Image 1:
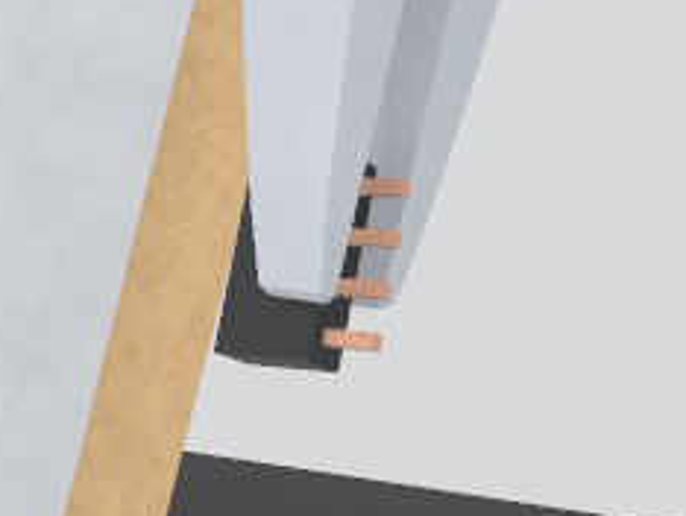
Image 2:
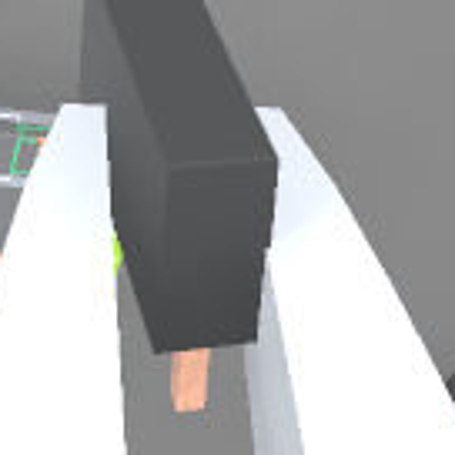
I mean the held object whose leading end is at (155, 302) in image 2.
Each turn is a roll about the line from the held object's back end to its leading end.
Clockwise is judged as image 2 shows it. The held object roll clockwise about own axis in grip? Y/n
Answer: No
